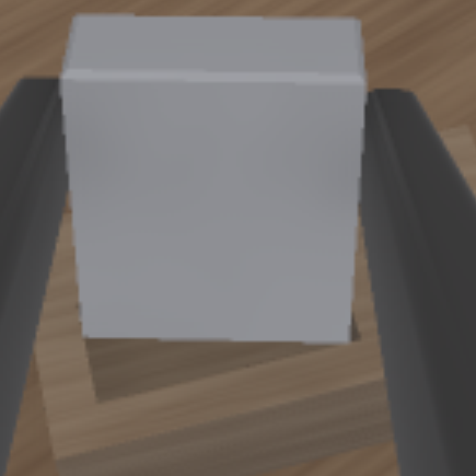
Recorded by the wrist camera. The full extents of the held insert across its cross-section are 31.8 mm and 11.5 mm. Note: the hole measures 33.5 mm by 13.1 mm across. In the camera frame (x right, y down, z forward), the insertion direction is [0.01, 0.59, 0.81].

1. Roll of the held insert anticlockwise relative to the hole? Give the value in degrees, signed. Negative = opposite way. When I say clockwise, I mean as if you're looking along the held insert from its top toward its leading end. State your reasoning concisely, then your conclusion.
Across its leading end, its midline runs from [94, 305] to [340, 311]
Matched to the hole, that would run from [95, 331] to [334, 286]
So it's rolled about 16° clockwise
Final answer: -16
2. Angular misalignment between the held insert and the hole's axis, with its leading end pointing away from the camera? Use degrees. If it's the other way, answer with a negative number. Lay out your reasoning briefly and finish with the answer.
Leading end at [216, 308]
30 mm back along its center line: [215, 118]
If it were straight, that would be at [217, 196]
The difference has a component of 86.3 px further from the camera
At about 8.18 px/mm, that's 86.3 / 8.18 = 10.6 mm
Its top leans asin(10.6 / 30) = 21° that way, so its leading end points nearer to the camera
Final answer: -21
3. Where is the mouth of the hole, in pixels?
[217, 321]
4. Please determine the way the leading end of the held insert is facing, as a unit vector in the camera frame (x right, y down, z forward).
[0.01, 0.84, 0.55]
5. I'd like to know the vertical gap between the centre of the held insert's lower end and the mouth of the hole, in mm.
3.9
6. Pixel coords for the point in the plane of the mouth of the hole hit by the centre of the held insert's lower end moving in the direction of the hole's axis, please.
[216, 320]
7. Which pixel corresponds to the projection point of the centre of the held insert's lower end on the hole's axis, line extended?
[218, 309]
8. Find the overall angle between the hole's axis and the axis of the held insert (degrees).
21
